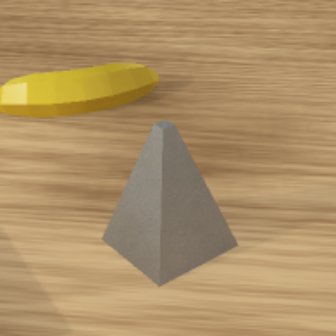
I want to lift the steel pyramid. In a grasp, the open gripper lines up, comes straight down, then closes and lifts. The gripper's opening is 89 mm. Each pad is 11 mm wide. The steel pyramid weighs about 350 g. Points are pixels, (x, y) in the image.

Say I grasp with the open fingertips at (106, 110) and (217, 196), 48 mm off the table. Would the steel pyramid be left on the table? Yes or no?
No
